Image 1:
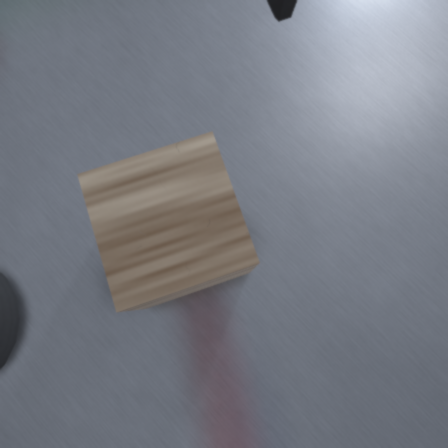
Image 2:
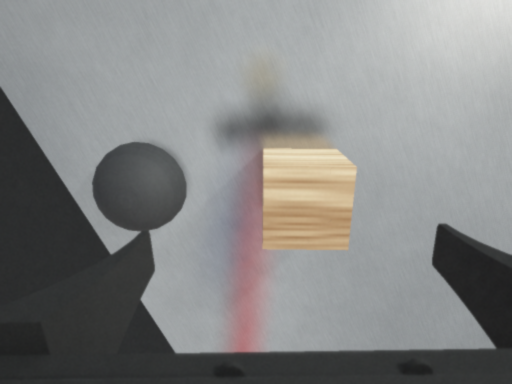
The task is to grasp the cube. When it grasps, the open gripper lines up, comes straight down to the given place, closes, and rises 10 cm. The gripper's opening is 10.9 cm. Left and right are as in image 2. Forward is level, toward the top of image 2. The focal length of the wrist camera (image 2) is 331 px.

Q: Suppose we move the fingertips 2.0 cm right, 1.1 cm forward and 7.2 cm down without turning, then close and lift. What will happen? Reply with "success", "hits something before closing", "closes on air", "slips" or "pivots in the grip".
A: closes on air

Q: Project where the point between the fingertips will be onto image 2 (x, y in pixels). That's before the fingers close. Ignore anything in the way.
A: [315, 172]

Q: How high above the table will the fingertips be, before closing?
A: 6.5 cm

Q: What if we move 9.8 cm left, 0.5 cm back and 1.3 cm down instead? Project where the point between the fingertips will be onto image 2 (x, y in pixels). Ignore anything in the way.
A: [62, 241]

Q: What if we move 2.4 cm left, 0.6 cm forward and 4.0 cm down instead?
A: [238, 196]

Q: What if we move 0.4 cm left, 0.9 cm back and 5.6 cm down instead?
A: [274, 214]

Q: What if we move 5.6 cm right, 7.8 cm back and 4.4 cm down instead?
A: [375, 331]
